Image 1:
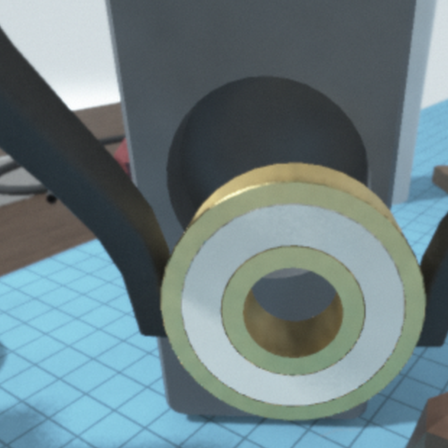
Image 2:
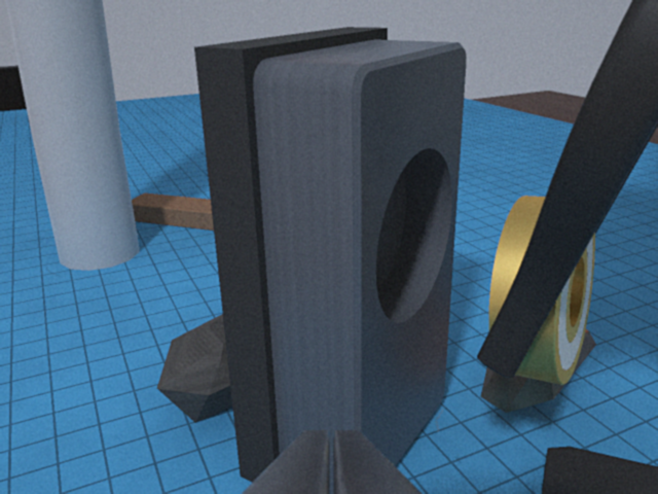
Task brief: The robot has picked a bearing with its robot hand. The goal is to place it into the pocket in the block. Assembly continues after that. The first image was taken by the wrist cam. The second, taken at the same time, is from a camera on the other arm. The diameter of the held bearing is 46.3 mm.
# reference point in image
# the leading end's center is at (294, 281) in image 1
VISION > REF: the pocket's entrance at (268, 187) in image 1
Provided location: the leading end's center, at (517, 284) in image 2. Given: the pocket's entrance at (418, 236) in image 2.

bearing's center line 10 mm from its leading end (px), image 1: (293, 303)
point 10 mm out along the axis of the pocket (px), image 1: (265, 202)
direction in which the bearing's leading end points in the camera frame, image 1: [0.01, -0.46, 0.89]
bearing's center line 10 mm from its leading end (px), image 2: (557, 289)
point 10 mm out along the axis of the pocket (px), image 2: (453, 244)
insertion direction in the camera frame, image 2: [-0.84, -0.20, 0.50]
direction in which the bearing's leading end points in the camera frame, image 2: [-0.84, -0.11, 0.53]
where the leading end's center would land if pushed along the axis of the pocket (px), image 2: (426, 263)
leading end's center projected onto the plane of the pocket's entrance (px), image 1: (297, 231)
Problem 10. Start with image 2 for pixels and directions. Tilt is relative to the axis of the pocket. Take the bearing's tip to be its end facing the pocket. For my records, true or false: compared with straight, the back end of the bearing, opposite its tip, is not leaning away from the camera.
True
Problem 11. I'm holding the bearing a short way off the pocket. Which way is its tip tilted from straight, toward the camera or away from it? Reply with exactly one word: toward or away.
away
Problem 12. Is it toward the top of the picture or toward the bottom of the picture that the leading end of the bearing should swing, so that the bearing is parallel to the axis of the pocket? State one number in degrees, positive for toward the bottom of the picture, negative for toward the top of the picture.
-5
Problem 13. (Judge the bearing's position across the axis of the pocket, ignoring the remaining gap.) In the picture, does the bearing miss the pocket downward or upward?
It misses downward in the picture.
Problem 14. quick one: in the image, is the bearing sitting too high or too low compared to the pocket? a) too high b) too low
b
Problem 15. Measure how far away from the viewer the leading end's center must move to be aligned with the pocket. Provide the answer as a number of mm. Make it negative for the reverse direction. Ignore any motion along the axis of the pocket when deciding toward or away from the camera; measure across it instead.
-10.7
